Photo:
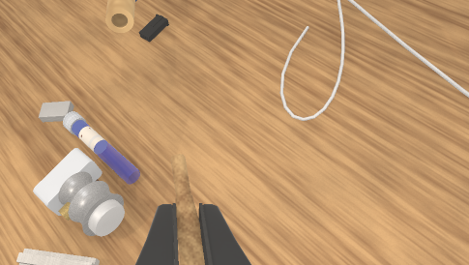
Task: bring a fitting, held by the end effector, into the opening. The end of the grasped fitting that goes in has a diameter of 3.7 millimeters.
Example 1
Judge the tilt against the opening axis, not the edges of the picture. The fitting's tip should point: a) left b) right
b

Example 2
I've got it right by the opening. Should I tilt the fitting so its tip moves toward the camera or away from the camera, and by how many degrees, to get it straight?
Tip away from the camera, 14°

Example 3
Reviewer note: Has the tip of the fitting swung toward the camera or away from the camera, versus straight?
The tip has swung 14° toward the camera.

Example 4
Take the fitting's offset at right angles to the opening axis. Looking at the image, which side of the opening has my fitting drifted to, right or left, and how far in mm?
Right, 15.5 mm

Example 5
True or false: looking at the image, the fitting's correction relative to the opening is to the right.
False

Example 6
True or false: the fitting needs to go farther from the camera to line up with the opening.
False

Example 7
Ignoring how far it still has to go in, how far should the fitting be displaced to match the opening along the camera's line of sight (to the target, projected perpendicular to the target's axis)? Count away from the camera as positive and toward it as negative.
-15.5 mm

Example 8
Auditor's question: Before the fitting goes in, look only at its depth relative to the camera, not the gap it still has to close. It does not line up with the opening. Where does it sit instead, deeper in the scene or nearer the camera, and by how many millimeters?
Deeper in the scene, 15.5 mm
